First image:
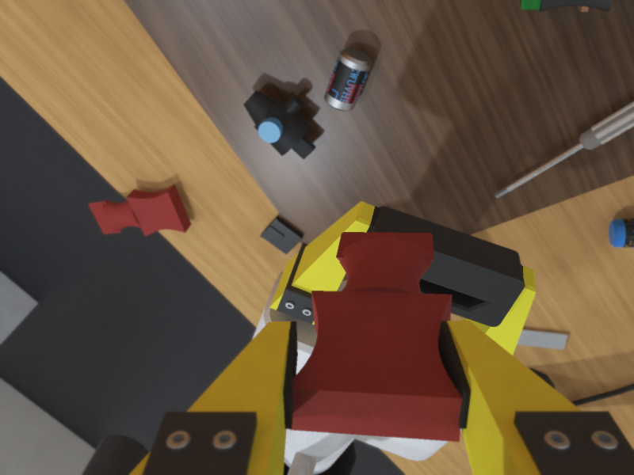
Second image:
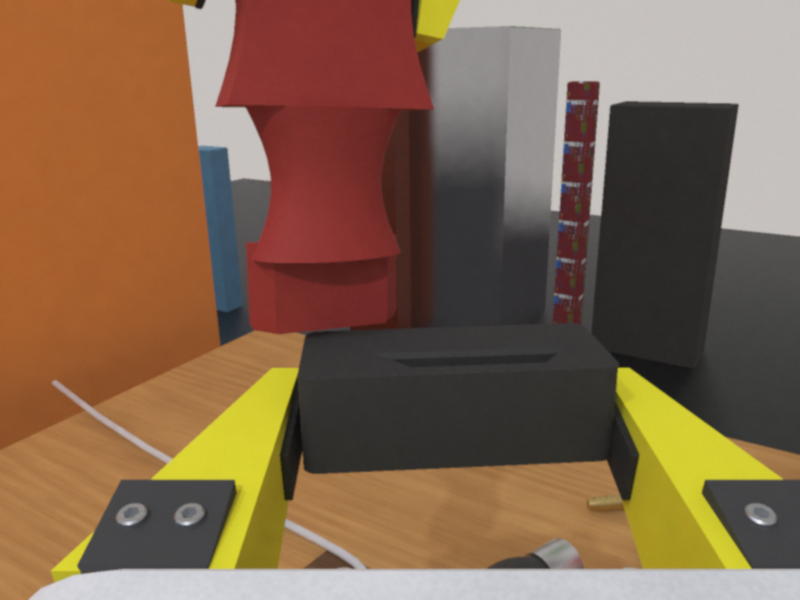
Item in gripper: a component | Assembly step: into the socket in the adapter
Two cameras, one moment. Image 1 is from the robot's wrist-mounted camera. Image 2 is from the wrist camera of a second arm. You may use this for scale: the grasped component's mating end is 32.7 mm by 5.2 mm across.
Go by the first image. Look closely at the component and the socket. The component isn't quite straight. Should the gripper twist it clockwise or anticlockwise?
clockwise
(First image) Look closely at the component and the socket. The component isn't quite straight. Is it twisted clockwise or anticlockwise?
anticlockwise
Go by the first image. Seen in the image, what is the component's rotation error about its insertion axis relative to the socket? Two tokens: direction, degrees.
anticlockwise 20
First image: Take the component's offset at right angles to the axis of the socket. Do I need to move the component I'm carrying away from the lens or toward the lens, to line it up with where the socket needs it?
I need to move it away from the lens.
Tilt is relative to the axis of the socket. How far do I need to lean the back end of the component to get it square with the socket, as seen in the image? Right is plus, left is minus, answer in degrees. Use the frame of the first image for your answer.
-2°
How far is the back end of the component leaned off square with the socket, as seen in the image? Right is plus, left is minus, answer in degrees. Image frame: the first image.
2°
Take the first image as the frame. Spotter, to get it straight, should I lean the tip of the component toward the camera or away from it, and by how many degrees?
Toward the camera, 3°
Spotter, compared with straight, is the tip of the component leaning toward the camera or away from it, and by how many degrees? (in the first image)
Away from the camera, 3°
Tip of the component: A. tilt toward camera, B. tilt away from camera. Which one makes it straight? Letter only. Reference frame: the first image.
A
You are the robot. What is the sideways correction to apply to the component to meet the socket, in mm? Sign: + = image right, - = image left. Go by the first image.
+22 mm
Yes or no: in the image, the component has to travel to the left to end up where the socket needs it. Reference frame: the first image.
No
